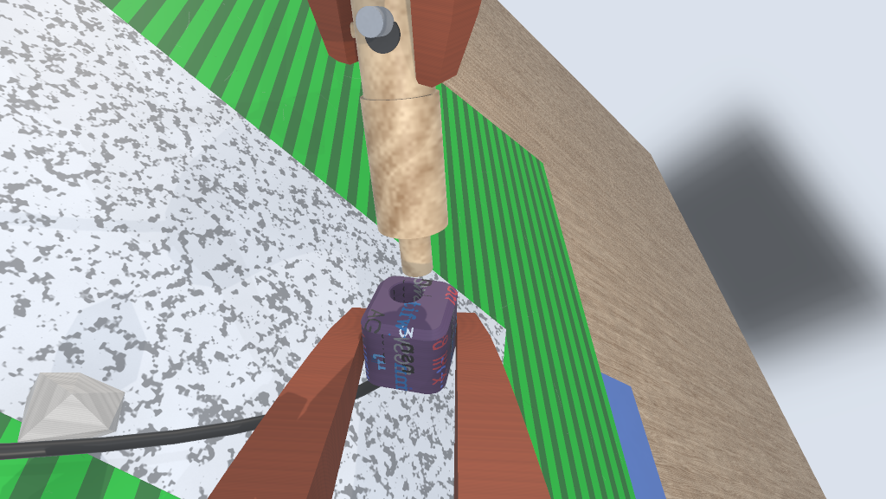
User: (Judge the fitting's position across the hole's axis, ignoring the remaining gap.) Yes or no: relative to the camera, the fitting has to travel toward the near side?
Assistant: No
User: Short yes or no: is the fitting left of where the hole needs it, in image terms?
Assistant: No
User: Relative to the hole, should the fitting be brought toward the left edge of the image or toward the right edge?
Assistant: It should be brought toward the left edge.
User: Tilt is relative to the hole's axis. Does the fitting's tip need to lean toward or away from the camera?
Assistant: It needs to lean away from the camera.
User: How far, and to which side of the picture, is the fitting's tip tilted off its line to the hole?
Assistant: 4° to the right
